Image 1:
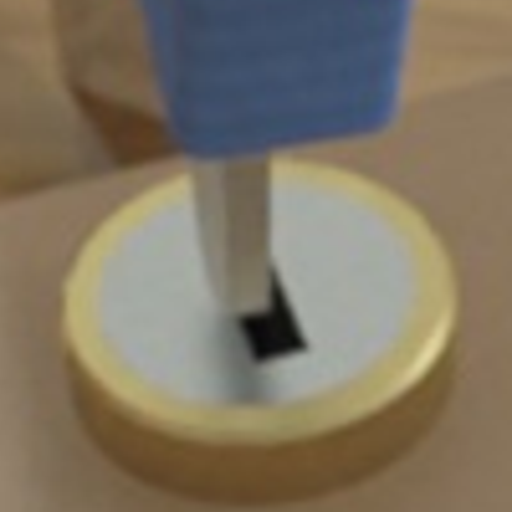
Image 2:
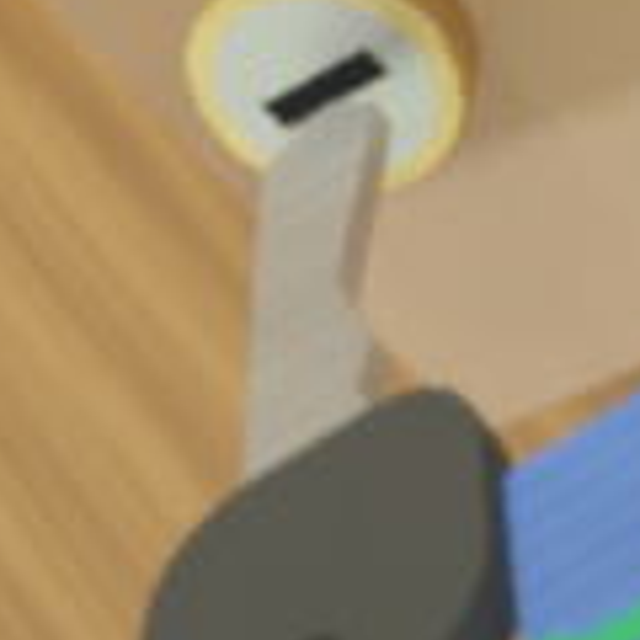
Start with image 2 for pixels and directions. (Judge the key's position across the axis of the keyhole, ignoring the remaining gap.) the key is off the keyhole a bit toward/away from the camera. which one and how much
away, 1 mm

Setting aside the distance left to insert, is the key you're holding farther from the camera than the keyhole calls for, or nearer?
Farther

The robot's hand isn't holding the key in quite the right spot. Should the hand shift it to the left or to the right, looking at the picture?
It should shift it to the left.

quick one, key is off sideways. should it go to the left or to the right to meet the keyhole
to the left

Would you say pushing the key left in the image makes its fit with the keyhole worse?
No

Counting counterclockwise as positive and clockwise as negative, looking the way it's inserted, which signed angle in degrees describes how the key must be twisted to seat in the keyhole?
4°

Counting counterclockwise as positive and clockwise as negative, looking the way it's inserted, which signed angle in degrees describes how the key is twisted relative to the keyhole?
-4°

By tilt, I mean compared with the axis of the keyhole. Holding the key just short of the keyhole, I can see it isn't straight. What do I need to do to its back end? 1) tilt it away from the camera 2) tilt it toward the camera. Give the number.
1

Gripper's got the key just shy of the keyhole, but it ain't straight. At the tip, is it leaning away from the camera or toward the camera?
Away

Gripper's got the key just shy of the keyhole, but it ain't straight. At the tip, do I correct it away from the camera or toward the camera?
Toward

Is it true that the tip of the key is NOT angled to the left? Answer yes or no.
no
